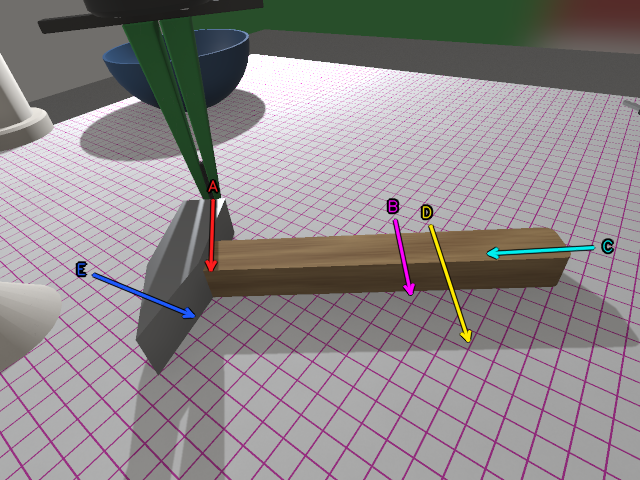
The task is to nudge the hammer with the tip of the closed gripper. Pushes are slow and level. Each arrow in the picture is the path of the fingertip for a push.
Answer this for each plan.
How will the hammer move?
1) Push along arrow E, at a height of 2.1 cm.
It slides, and turns counterclockwise by about 25° (seen from above).
